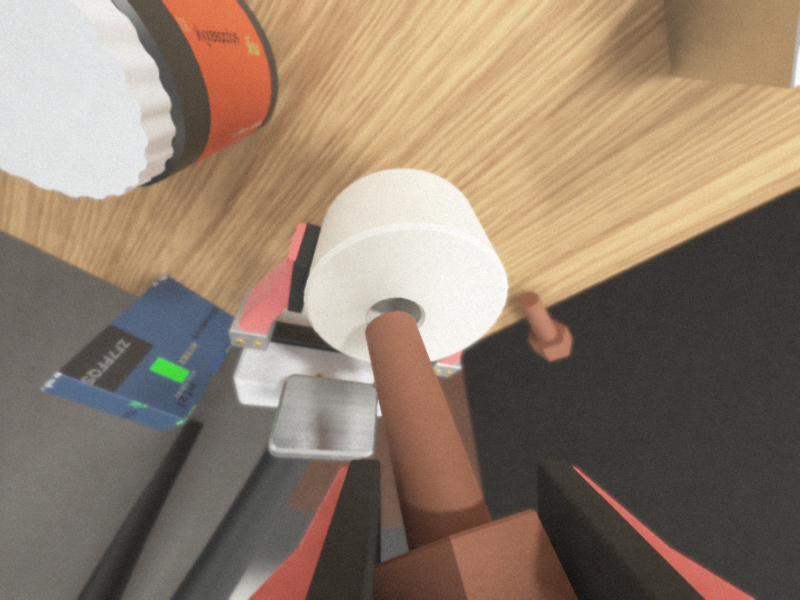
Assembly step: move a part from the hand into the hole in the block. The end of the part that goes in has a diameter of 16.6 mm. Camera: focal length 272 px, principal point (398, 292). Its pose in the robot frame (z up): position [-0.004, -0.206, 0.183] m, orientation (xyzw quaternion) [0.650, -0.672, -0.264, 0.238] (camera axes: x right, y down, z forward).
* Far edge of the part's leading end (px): (391, 344)
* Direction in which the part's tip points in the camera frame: [-0.24, -0.68, 0.70]
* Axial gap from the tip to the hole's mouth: 6.1 mm
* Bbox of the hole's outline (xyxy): [368, 300, 421, 335]
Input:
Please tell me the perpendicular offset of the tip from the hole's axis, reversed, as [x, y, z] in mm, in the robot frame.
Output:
[-2.3, -1.7, -0.3]
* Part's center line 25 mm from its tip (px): (412, 404)
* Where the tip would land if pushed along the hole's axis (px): (390, 314)
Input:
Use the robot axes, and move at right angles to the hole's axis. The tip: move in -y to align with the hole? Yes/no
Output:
Yes
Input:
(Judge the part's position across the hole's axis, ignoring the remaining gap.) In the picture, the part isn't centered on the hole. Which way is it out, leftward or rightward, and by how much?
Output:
Leftward, 1.7 mm
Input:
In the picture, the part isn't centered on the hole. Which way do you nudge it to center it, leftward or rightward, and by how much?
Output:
Rightward, 1.7 mm
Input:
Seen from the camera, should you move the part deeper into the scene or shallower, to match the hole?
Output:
Deeper
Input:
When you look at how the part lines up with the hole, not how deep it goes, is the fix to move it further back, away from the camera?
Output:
Yes
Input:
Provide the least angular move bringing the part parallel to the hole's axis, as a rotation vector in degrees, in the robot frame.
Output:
[-11, 0, 0]
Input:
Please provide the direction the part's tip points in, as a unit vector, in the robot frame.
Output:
[0.05, 0.26, -0.96]
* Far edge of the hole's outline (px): (396, 335)
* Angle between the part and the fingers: 47 degrees
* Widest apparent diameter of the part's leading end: 52 px
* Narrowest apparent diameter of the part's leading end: 32 px
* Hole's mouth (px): (395, 318)
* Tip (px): (390, 329)
